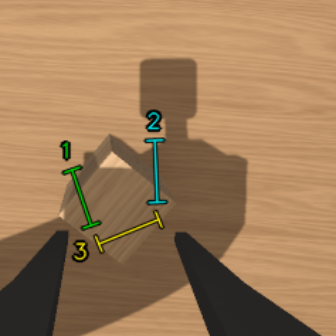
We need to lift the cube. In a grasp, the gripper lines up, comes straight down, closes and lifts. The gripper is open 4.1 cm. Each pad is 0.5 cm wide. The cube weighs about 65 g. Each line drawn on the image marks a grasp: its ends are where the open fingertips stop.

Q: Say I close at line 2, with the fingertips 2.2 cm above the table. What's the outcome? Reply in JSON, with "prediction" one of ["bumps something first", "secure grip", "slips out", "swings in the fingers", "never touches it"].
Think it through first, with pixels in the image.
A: Open fingertips: (154, 140) and (157, 202)
Way in: a finger hits the cube at (160, 221).
Answer: {"prediction": "bumps something first"}
